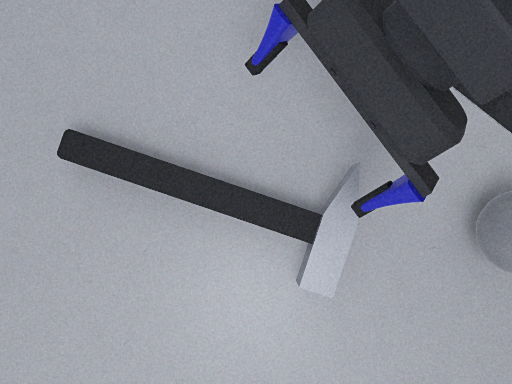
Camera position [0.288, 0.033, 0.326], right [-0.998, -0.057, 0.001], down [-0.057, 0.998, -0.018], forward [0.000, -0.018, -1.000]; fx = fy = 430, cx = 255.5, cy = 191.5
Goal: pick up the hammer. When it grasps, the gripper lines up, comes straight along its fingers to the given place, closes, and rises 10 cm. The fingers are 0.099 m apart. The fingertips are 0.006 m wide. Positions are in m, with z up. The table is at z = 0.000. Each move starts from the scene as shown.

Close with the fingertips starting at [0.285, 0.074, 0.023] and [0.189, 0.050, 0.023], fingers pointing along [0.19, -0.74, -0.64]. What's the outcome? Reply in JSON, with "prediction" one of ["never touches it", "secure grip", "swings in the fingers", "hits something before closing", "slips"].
{"prediction": "slips"}

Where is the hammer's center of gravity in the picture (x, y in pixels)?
[313, 232]

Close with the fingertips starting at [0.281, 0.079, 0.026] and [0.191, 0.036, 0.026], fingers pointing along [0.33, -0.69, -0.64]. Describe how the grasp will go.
It slips out of the fingers as they lift.
